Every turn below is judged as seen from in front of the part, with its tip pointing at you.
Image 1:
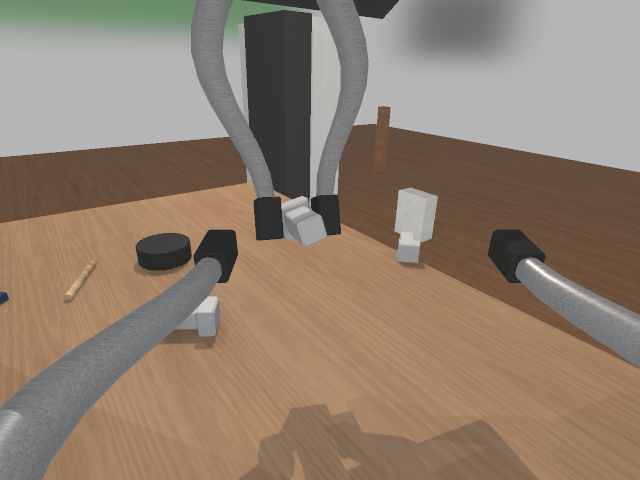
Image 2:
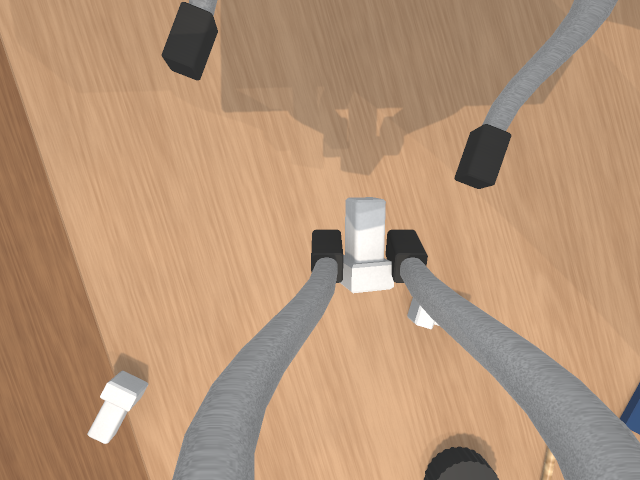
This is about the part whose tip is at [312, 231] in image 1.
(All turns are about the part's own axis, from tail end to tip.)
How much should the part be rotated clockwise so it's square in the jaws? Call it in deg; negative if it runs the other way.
18
